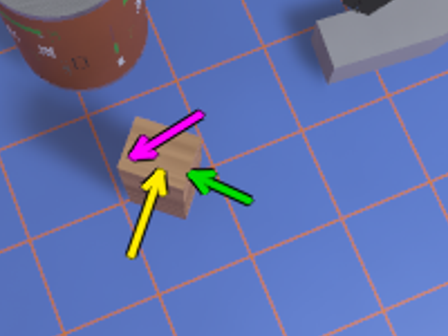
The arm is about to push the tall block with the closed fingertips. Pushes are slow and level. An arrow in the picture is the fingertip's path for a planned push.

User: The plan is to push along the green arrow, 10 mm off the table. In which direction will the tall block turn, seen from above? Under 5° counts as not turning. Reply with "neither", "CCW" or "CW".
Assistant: CCW
